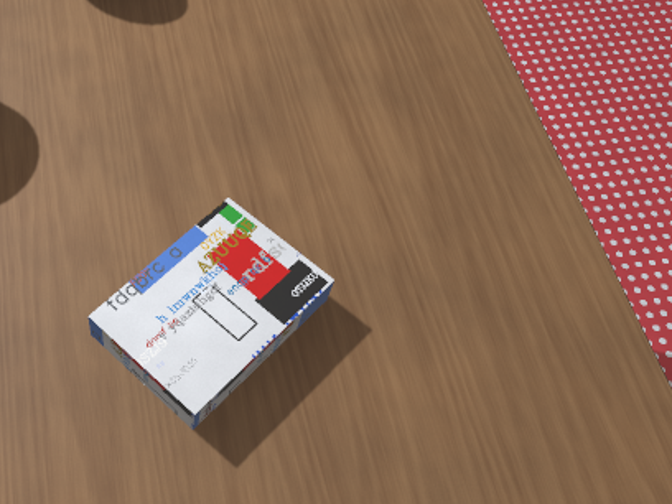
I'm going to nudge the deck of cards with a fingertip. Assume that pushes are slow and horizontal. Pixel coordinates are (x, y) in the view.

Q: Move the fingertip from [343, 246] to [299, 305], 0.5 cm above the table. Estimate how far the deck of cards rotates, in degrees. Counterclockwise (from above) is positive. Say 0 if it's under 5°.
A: -16

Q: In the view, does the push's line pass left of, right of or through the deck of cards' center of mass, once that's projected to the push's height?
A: Right of it

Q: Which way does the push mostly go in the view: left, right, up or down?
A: down
